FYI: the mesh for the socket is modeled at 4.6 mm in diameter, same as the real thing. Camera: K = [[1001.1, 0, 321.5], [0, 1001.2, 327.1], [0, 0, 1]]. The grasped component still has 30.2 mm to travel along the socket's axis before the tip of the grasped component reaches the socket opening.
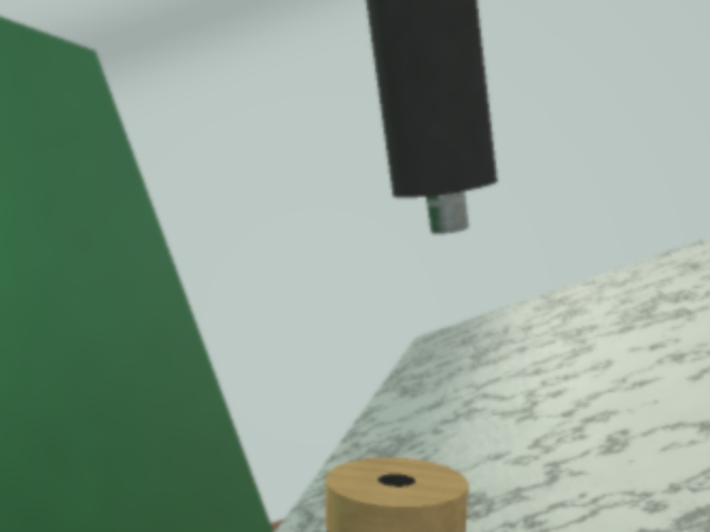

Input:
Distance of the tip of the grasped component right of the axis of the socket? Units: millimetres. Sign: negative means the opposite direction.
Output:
5.0
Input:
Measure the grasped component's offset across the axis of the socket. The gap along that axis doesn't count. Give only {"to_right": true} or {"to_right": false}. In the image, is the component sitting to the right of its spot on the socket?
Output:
{"to_right": true}
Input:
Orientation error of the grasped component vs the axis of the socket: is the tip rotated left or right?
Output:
Right
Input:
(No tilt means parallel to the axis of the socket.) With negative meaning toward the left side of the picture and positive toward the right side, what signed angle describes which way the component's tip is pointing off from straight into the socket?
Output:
+9°
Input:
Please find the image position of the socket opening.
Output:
(396, 480)
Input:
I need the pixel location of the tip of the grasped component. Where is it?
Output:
(449, 230)
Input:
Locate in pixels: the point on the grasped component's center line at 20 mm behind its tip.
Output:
(426, 45)
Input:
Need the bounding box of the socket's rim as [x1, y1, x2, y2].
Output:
[377, 473, 415, 487]
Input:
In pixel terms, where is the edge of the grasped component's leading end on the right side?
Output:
(469, 227)
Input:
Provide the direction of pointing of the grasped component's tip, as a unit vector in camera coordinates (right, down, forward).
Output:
[0.15, 0.96, 0.23]
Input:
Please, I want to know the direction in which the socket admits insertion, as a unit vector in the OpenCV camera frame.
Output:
[-0.02, 0.98, 0.20]
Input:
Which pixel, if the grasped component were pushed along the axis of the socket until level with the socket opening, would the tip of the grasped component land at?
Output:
(439, 488)
